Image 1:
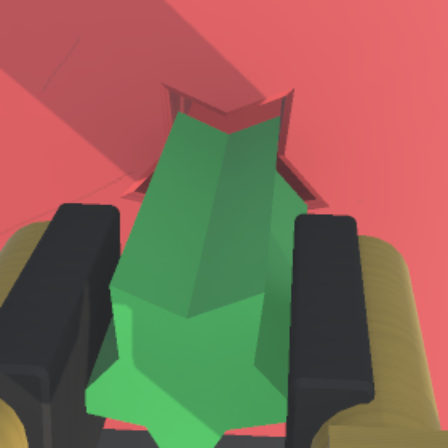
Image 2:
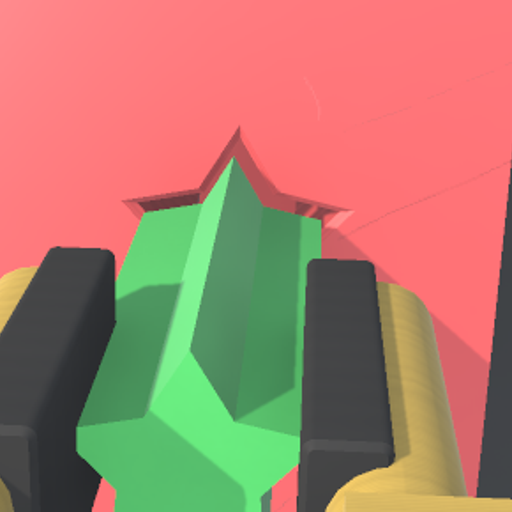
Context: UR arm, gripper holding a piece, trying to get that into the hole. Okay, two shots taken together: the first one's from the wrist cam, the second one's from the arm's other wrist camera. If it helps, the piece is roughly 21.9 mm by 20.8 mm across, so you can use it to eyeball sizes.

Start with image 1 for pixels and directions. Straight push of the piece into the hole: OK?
Yes. It's lined up and straight, so slide it straight in.
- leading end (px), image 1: (227, 178)
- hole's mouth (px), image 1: (225, 170)
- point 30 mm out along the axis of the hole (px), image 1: (201, 283)
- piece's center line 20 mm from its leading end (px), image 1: (213, 249)
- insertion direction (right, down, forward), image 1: [0.02, -0.29, 0.96]
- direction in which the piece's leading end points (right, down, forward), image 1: [0.02, -0.29, 0.96]
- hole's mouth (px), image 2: (237, 240)
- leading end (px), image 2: (232, 243)
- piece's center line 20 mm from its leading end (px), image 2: (216, 324)
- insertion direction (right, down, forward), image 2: [0.02, -0.29, 0.96]
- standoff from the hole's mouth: 1.6 mm
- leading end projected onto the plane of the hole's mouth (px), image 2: (233, 237)
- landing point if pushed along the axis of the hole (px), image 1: (228, 173)
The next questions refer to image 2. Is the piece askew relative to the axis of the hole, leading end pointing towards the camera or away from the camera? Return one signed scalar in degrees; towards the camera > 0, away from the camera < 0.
-0.1
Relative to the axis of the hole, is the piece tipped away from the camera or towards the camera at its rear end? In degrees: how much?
0.1° towards
